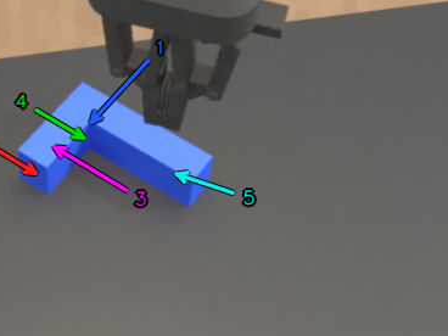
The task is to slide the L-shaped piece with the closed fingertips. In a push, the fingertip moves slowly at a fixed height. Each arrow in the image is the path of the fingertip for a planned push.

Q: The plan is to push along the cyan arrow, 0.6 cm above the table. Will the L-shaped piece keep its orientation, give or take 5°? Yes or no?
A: Yes
